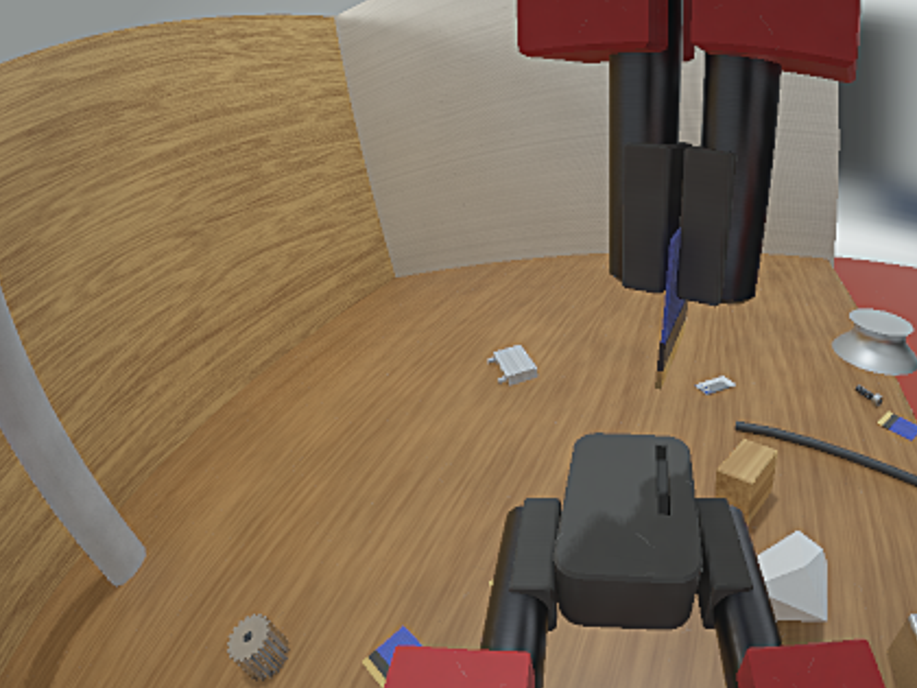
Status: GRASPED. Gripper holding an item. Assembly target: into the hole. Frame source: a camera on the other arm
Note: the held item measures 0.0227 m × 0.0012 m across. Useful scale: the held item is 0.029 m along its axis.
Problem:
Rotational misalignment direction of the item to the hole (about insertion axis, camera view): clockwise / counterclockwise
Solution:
clockwise
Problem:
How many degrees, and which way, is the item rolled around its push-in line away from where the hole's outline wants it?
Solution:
15° clockwise.
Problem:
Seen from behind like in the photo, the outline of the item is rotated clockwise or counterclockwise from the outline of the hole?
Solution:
clockwise
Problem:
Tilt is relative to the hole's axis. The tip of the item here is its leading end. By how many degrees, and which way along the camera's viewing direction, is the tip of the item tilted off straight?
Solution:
8° away from the camera
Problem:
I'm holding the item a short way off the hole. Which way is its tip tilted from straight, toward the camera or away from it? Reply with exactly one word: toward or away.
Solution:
away
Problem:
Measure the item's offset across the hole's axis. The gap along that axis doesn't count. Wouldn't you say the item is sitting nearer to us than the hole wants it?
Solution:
No
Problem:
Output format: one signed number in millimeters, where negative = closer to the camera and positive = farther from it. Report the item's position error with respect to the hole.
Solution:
6.8
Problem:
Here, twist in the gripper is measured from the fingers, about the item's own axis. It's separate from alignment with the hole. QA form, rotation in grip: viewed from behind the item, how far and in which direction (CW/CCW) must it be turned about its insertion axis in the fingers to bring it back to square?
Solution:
8° CW
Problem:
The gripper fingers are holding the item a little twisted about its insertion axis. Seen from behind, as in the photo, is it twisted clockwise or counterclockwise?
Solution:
Counterclockwise
